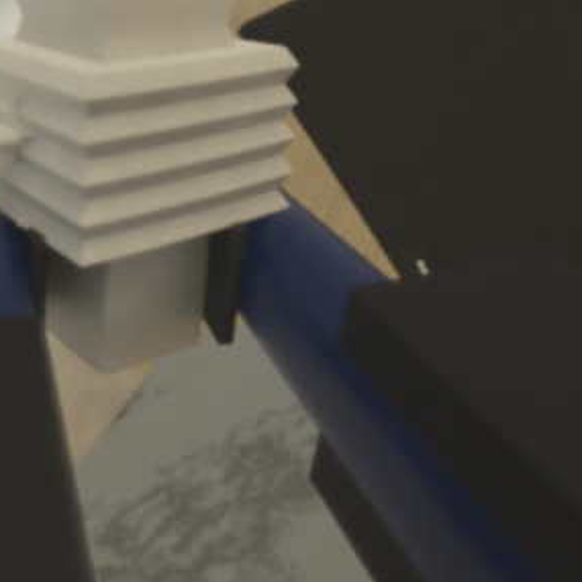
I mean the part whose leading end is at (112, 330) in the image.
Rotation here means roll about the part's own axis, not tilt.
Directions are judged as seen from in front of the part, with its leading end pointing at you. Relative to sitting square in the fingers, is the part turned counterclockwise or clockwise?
clockwise
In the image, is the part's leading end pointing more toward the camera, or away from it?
away
